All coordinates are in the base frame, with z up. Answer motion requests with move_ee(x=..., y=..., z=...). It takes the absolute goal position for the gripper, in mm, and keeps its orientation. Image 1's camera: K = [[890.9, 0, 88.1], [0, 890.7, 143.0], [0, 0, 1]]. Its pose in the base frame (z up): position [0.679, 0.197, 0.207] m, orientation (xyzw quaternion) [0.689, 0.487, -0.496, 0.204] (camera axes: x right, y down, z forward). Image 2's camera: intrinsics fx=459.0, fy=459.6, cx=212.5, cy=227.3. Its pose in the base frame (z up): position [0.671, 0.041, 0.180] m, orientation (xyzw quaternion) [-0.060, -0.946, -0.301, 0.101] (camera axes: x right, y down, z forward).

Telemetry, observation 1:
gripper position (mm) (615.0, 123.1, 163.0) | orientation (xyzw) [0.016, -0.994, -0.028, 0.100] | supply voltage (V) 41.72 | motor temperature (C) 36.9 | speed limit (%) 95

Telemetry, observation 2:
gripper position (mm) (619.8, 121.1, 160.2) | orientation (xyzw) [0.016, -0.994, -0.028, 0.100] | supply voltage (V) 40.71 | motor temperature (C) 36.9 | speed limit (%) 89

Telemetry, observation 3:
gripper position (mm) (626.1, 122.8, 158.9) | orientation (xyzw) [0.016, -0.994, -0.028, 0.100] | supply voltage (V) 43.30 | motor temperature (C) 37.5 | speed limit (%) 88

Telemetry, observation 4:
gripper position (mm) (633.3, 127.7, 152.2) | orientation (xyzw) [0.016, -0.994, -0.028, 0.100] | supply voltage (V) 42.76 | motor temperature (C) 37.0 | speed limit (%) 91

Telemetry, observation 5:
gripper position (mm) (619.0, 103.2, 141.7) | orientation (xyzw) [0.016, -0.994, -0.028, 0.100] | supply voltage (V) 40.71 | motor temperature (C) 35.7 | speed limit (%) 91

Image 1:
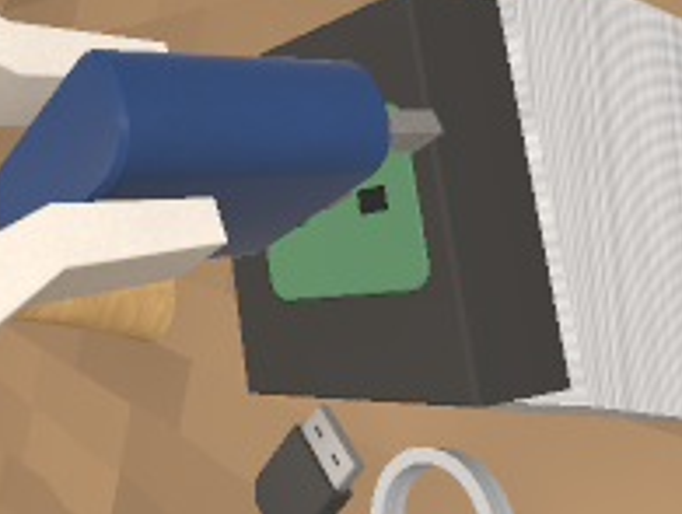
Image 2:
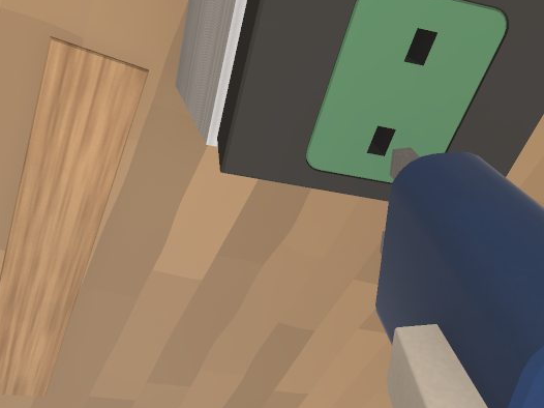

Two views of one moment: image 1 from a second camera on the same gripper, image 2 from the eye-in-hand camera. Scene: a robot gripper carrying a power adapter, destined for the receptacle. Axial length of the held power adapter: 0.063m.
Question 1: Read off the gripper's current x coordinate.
619.0 mm

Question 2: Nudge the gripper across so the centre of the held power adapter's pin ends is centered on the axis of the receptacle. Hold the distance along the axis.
move_ee(x=617.9, y=80.3, z=140.7)

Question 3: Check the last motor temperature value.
35.7 C

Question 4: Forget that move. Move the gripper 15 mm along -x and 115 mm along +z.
move_ee(x=604.0, y=103.2, z=256.7)

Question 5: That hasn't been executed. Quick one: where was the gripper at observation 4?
(633.3, 127.7, 152.2)
